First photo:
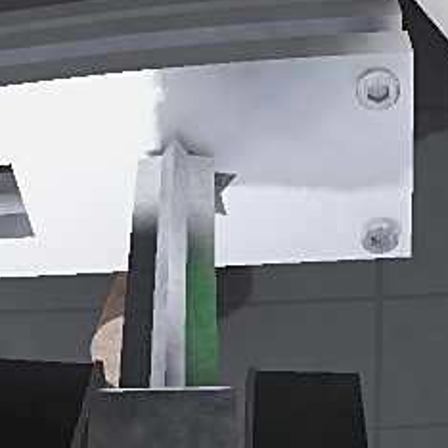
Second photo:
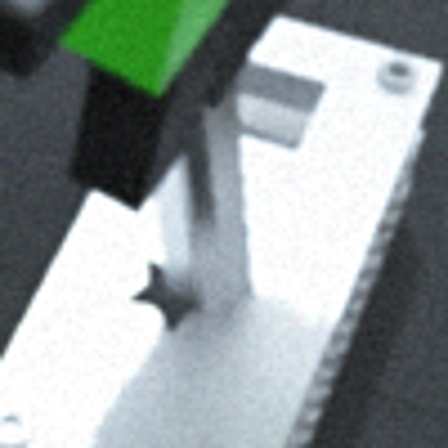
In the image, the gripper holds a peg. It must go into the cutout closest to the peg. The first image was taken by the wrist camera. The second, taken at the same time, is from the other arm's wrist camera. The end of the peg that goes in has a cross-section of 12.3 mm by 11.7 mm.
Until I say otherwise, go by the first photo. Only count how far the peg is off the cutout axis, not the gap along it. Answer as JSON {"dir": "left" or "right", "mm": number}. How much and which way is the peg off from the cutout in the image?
{"dir": "left", "mm": 3.9}

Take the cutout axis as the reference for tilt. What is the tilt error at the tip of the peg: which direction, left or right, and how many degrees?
Left, 6.6°

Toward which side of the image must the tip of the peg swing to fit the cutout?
Right

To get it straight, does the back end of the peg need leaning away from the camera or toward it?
Toward the camera

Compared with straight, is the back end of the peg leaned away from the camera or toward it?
Away from the camera

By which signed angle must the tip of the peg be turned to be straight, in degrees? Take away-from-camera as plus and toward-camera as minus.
+5.8°

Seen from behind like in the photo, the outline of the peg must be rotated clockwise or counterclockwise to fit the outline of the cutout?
counterclockwise

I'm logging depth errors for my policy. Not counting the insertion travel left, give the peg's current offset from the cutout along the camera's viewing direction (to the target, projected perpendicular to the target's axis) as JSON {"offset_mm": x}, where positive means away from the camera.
{"offset_mm": -4.0}

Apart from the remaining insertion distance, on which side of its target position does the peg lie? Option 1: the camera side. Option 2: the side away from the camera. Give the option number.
1
